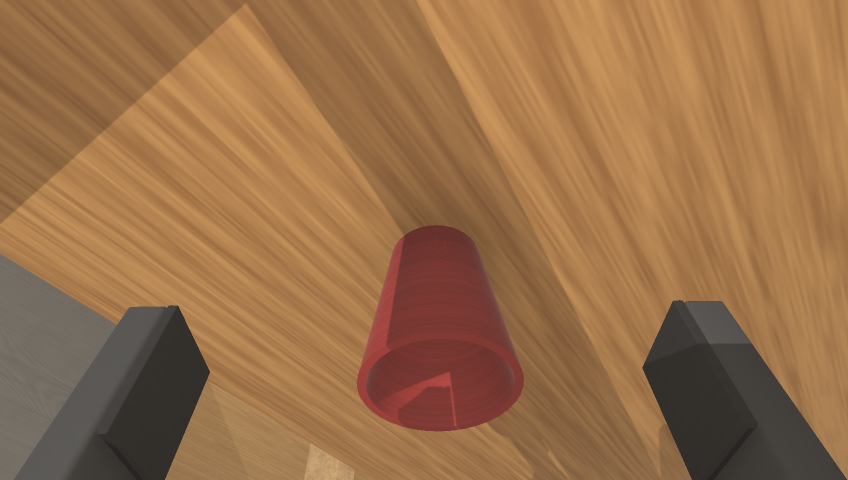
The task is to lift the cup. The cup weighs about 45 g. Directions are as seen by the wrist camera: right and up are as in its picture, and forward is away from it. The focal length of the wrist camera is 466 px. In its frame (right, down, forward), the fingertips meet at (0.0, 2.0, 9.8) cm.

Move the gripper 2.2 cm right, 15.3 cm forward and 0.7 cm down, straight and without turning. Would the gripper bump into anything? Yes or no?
Yes

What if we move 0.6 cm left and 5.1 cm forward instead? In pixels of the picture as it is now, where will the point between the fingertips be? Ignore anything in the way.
(406, 303)

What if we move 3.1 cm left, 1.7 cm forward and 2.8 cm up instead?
(298, 208)

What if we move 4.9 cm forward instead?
(425, 304)

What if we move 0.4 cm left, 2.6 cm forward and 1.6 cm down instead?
(411, 377)
